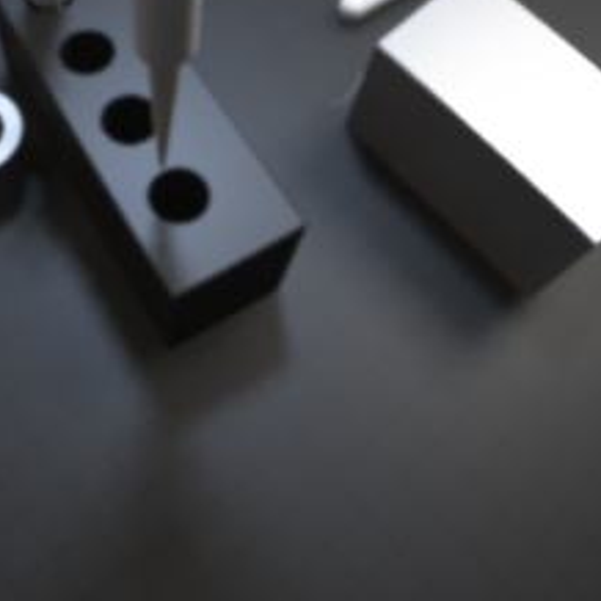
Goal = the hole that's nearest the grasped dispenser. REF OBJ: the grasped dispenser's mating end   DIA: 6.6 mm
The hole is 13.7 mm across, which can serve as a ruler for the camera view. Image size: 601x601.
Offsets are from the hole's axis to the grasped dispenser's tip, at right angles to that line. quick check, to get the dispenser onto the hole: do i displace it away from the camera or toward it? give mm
toward the camera, 3.2 mm

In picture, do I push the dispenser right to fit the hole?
Yes

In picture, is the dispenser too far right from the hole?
No
